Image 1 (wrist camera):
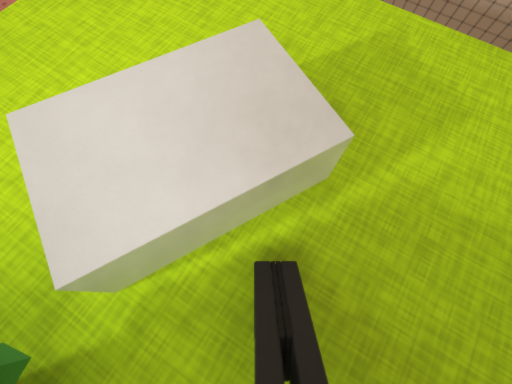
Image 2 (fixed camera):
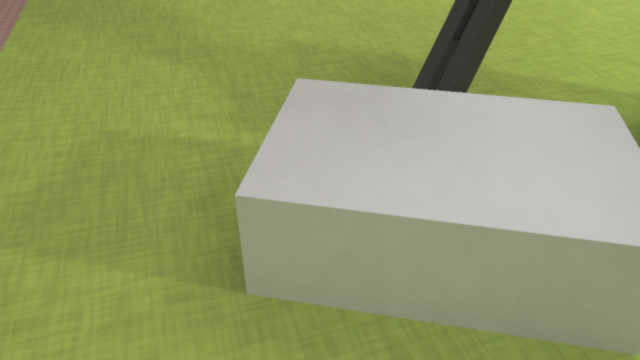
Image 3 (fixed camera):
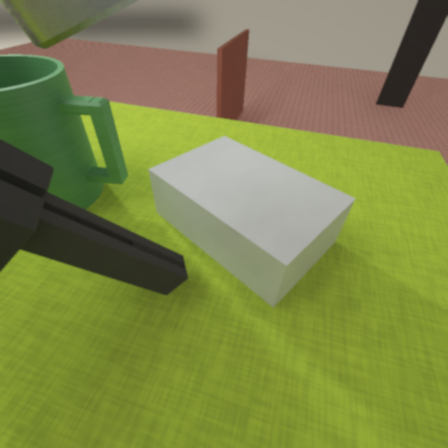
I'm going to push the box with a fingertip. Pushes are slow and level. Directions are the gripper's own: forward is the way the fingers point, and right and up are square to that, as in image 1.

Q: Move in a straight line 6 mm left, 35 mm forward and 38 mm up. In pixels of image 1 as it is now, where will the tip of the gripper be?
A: (260, 169)

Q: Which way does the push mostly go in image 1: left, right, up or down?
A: up

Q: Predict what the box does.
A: It slides, and turns counterclockwise by about 20° (seen from above).

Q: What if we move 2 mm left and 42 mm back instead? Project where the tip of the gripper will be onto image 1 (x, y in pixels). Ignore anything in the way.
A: (279, 381)

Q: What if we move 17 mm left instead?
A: (233, 279)

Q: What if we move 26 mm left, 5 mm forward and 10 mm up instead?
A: (214, 252)
